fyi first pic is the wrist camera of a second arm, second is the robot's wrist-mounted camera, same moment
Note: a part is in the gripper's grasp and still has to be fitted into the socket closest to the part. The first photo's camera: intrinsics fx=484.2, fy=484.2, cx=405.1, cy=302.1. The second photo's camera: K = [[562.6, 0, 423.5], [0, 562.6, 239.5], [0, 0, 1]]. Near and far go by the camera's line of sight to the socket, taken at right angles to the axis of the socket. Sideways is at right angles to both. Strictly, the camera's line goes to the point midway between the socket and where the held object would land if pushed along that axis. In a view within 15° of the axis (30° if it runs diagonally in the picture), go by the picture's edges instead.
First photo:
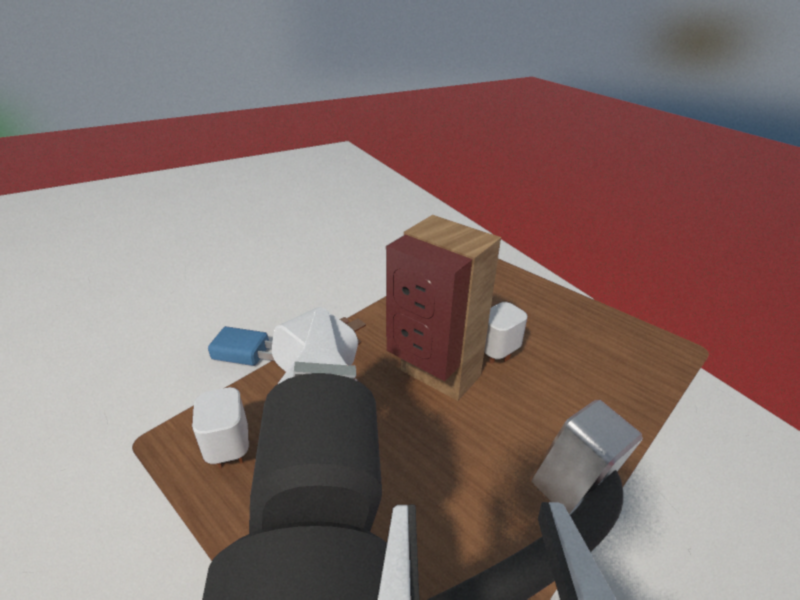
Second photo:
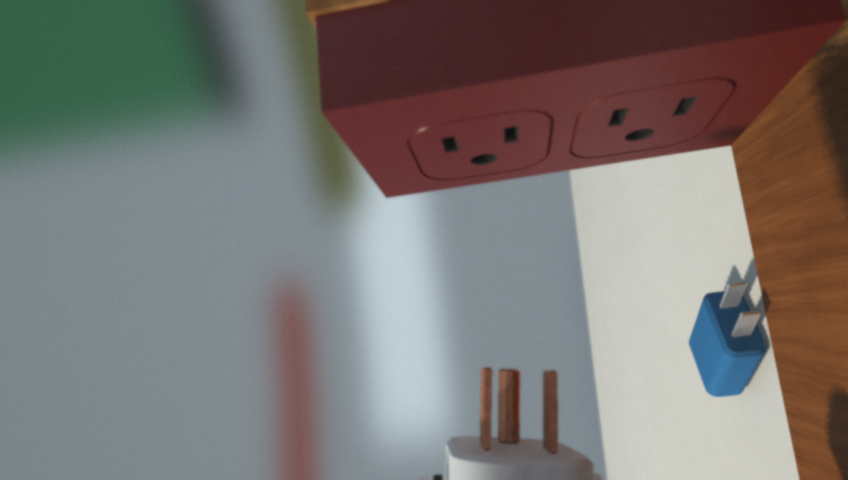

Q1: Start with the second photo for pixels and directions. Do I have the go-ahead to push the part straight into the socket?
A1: No. Swing the part's rear end 8.5° right, pivoting on its tip. Turn it 10.1° counterclockwise, as seen from its rear end. Move the part 8 mm toward the camera. Then push it straight in.
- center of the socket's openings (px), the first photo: x=413, y=294
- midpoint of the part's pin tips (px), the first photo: x=353, y=325
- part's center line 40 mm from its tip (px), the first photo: x=300, y=354
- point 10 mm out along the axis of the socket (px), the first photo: x=403, y=301
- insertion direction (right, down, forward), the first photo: [0.60, -0.46, 0.66]
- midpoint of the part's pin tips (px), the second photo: x=513, y=368
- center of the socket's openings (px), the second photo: x=482, y=149
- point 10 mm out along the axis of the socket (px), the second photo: x=488, y=193
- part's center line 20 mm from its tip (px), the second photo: x=513, y=470
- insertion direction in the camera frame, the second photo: [-0.10, -0.96, 0.25]
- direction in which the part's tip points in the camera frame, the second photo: [0.04, -0.97, 0.22]
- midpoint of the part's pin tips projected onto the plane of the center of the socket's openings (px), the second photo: x=485, y=162
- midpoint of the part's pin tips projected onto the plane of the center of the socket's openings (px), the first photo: x=403, y=289
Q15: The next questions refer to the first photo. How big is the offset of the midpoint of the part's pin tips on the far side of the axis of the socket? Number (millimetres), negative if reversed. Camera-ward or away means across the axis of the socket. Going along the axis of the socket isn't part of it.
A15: 5
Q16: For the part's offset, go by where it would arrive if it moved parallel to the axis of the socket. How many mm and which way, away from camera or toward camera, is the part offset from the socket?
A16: 5 mm away from the camera.
